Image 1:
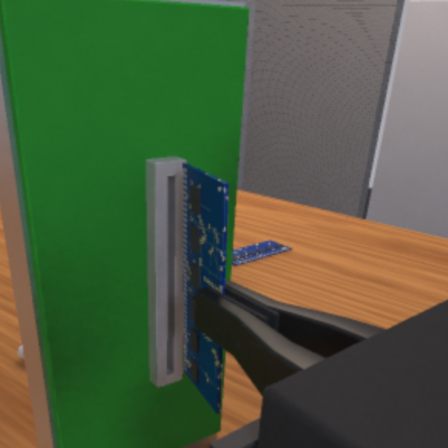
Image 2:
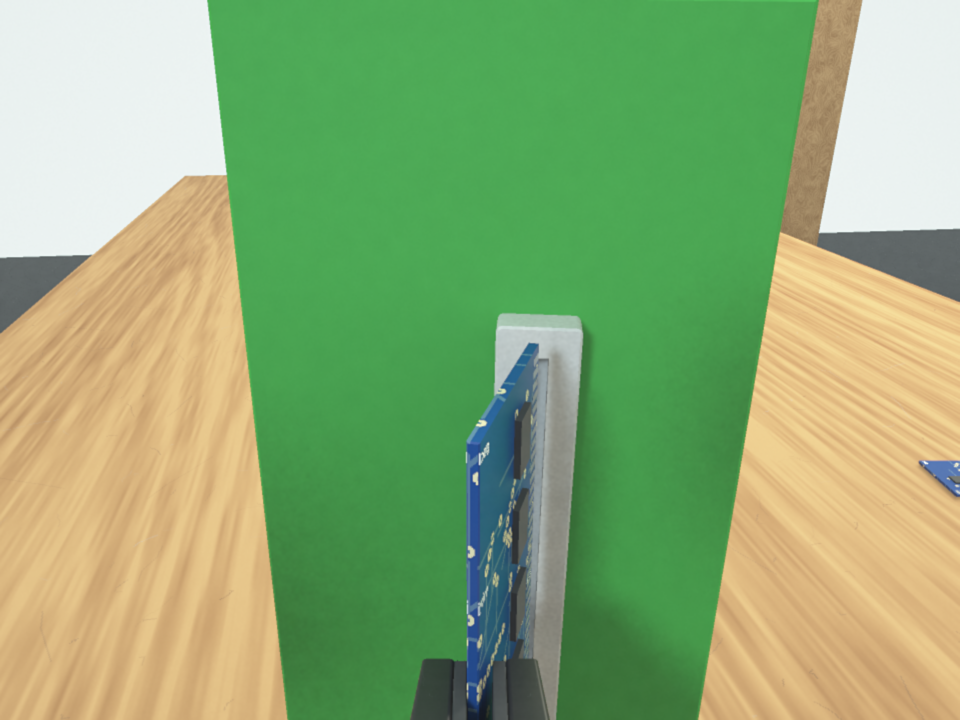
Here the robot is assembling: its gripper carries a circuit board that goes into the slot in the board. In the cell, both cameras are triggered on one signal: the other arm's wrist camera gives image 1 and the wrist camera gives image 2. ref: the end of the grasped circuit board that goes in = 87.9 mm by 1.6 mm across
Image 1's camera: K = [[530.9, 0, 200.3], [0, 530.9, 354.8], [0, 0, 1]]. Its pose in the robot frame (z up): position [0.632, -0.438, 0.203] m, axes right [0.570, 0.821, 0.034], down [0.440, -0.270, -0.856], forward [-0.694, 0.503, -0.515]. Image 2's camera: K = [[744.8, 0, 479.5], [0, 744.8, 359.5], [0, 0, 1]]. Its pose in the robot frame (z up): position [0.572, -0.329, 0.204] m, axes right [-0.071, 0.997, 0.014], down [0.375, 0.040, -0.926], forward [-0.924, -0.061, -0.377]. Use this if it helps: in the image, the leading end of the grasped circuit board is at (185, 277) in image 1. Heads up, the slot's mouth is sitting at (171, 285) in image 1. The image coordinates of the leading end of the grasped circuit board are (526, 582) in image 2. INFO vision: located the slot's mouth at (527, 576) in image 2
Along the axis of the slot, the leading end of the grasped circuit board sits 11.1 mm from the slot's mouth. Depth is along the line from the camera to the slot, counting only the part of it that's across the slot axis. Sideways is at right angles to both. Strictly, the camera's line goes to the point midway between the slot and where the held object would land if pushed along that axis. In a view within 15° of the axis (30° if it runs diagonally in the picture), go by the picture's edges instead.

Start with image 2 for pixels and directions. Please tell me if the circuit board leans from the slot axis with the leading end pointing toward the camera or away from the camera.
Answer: away

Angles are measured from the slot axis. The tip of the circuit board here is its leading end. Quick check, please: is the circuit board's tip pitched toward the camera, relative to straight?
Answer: No

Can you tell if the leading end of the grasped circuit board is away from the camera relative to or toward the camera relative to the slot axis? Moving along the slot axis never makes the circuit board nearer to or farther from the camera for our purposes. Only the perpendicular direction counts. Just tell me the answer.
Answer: toward

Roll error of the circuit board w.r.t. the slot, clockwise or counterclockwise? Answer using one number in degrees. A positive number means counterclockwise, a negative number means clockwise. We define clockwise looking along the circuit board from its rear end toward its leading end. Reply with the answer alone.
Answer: 0.8

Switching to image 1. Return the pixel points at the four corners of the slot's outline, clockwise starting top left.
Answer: (167, 177), (175, 176), (173, 372), (167, 375)

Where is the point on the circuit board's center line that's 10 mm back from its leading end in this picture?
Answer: (194, 286)

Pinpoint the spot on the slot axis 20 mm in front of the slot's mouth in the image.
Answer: (197, 303)

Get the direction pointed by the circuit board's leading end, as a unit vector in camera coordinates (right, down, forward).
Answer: [-0.40, -0.47, 0.79]

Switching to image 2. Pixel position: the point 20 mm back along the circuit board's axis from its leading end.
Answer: (498, 664)

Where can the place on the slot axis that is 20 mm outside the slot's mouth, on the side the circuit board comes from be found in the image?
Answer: (526, 654)

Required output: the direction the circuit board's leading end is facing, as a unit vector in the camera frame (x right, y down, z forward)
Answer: [0.26, -0.34, 0.90]

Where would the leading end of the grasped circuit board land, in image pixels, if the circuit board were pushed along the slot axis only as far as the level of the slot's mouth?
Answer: (527, 543)

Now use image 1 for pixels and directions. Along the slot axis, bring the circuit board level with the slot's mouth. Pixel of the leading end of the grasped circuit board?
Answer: (170, 268)

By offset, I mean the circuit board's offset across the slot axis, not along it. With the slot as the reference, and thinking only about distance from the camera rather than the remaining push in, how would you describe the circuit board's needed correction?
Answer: Further from the camera

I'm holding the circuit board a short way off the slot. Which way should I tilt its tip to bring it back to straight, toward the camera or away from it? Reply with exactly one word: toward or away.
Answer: toward

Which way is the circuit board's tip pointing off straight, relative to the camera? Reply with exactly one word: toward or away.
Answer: away
